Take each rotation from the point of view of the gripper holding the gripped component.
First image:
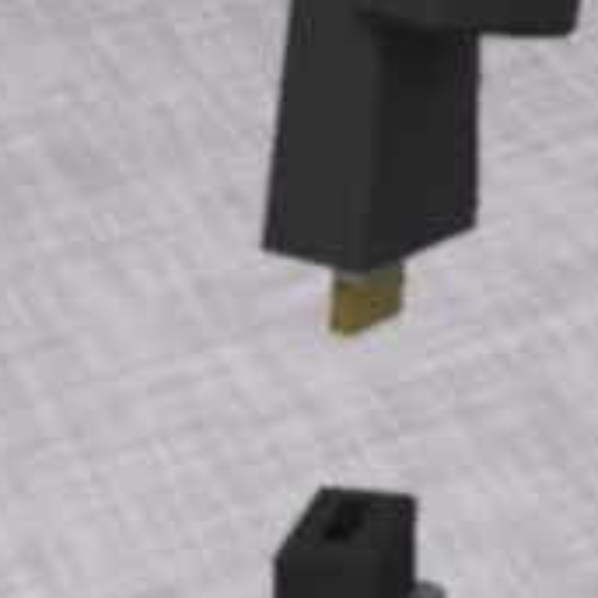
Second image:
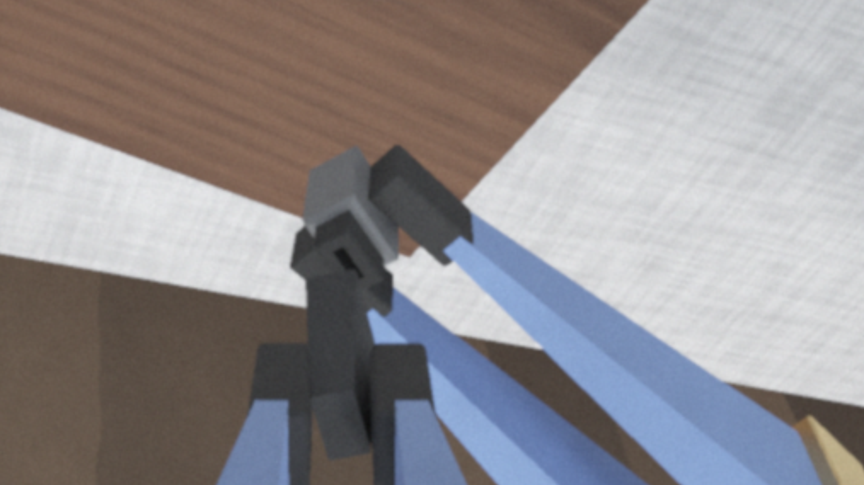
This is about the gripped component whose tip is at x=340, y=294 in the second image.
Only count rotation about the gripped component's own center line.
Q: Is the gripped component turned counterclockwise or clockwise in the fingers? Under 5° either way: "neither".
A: Counterclockwise
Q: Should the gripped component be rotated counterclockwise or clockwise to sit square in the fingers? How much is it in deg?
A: 13° clockwise
